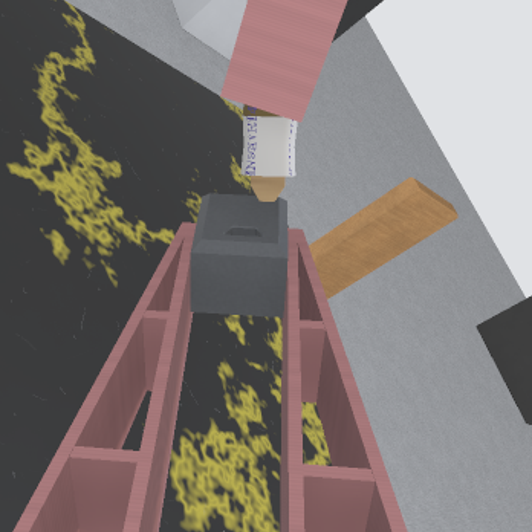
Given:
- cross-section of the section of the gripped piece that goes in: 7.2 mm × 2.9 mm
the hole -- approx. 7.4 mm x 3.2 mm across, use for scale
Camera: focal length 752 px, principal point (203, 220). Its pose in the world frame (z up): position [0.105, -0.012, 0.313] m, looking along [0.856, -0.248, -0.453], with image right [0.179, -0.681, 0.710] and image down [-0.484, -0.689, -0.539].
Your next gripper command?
Tilt the gripped piece's rear end 20 deg toward the viewer, pivoting on its tip. Move the gripped piece 4 mm to the left and 12 mm toward the viewer. Then guide it straight in.
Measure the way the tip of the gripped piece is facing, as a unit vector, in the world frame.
[-0.34, -0.71, -0.62]
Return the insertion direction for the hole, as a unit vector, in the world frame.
[0.00, -0.71, -0.70]
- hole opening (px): (243, 230)
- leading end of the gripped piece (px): (267, 201)
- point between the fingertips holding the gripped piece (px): (261, 108)
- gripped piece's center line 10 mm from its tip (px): (268, 153)
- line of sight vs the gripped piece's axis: 82 deg
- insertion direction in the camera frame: [-0.01, 0.87, 0.49]
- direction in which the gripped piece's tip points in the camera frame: [-0.02, 0.99, 0.17]
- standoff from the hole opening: 0 mm
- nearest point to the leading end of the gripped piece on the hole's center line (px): (244, 229)
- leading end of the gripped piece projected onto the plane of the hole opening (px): (266, 202)
